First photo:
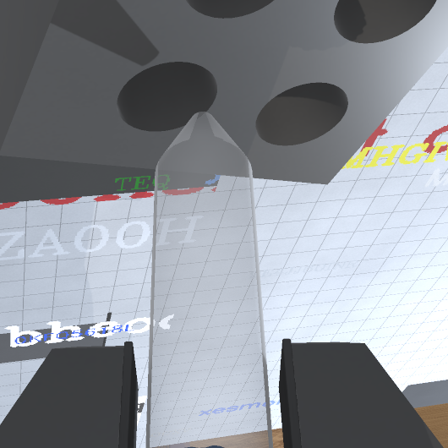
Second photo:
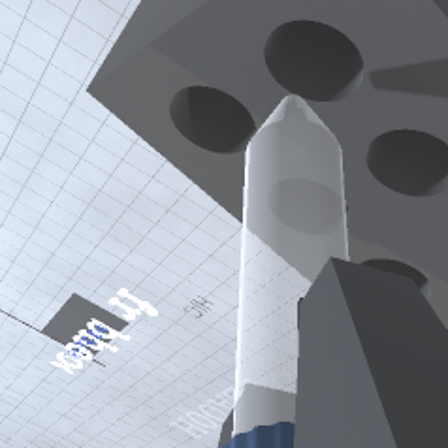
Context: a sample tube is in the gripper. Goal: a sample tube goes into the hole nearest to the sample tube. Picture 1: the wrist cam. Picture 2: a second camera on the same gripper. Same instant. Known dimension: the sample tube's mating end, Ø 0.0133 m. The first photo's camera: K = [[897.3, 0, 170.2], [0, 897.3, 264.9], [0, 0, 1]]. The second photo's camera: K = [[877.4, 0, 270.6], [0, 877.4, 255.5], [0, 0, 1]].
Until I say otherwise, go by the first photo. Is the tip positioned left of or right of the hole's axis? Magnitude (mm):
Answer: 4 mm right
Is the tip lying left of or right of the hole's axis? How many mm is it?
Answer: 4 mm right
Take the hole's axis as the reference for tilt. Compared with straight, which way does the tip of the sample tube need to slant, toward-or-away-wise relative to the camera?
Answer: Toward the camera
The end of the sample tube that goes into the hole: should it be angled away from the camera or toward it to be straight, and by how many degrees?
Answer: Toward the camera, 15°
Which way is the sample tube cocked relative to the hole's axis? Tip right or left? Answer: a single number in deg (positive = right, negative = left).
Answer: +10
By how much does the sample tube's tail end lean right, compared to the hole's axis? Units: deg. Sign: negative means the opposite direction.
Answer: -10
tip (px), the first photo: (202,120)
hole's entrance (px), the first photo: (167,98)
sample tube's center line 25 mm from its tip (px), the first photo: (205,244)
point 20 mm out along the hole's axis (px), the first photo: (197,209)
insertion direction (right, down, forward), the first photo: [-0.21, -0.85, 0.49]
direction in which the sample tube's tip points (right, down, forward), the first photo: [0.01, -0.74, 0.68]
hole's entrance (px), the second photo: (313,62)
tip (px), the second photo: (293,103)
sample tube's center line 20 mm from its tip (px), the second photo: (294,197)
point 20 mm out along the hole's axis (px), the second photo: (273,160)
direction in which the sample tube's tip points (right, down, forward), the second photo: [0.01, -0.74, 0.68]
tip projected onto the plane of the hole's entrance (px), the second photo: (302,80)
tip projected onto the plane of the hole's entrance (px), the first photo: (194,93)
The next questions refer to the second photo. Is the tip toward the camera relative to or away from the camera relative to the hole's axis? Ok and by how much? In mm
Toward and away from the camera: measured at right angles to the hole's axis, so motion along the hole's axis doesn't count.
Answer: 4 mm away
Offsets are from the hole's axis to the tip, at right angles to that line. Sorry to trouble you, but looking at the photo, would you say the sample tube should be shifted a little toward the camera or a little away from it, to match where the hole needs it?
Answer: toward
